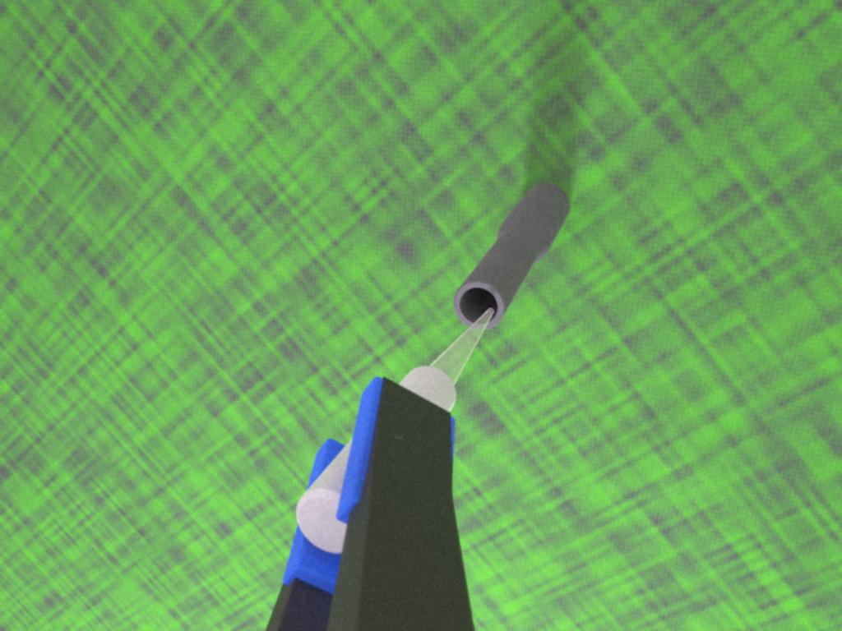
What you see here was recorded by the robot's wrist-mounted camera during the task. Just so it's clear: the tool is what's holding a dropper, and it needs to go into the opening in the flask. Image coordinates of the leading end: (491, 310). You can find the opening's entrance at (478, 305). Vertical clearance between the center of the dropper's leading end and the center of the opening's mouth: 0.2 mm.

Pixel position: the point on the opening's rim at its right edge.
(497, 308)
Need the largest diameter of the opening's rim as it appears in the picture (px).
39 px
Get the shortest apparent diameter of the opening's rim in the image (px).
35 px
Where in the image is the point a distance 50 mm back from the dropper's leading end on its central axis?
(436, 382)
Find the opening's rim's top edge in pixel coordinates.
(479, 287)
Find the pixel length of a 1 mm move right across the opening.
3.4
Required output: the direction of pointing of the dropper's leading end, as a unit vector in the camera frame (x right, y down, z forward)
[0.33, -0.33, 0.88]
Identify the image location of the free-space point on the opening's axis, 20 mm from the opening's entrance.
(460, 332)
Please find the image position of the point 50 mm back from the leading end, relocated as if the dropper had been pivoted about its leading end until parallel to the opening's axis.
(443, 387)
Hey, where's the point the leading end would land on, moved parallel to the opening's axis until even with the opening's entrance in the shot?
(491, 310)
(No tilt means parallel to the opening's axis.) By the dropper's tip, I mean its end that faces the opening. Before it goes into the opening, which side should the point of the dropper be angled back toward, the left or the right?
It should be angled back toward the left.
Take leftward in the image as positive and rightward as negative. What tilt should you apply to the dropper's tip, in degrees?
2°
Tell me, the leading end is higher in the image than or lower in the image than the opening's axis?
Lower
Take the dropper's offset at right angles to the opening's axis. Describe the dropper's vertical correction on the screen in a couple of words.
Move it up
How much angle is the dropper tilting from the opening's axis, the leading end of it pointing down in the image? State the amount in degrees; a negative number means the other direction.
1
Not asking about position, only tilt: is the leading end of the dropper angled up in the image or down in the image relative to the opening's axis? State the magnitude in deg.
Down, 1°
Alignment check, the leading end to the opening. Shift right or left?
Left
